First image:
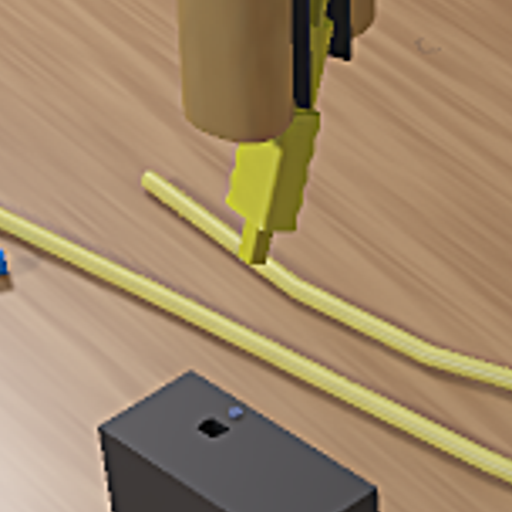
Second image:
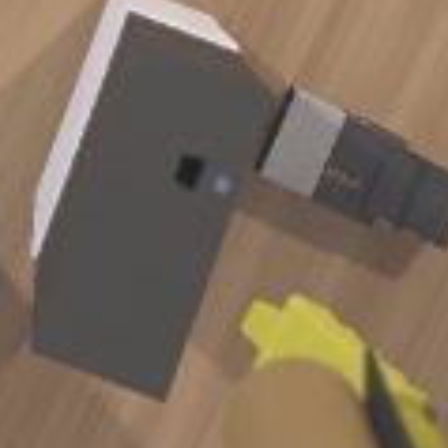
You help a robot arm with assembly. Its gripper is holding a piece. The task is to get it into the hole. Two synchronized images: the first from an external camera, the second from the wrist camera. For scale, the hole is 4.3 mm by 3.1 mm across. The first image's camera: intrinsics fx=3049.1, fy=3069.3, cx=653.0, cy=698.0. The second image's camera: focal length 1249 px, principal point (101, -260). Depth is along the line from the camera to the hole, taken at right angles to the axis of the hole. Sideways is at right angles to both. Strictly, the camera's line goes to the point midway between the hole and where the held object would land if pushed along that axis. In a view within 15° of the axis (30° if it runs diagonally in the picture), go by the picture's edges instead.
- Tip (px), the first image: (250, 259)
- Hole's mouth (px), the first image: (212, 428)
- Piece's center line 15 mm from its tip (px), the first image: (274, 155)
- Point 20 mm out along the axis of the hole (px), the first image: (197, 314)
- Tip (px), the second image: (256, 318)
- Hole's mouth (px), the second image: (189, 171)
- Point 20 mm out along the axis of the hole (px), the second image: (208, 219)
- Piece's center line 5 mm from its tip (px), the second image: (282, 344)
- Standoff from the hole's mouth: 28.6 mm
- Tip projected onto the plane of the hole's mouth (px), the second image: (220, 232)
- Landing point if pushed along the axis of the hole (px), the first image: (270, 424)

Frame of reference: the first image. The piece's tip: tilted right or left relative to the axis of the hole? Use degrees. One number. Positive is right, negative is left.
-19

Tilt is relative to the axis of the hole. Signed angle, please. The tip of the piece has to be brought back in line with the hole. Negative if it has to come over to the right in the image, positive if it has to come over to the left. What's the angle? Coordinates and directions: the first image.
-19°

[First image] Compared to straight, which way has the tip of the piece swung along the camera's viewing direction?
Toward the camera

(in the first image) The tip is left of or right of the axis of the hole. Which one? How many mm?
Right, 8.2 mm

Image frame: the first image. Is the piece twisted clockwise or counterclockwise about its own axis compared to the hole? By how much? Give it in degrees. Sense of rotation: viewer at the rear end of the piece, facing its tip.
Hard to tell from this view: somewhere between 33° clockwise and 4° clockwise. A closer look or another angle would help.

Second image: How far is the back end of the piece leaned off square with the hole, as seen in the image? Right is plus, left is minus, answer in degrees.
16°

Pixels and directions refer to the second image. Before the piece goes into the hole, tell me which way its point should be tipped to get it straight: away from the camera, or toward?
Away

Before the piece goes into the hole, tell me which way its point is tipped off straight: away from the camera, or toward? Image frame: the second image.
Toward
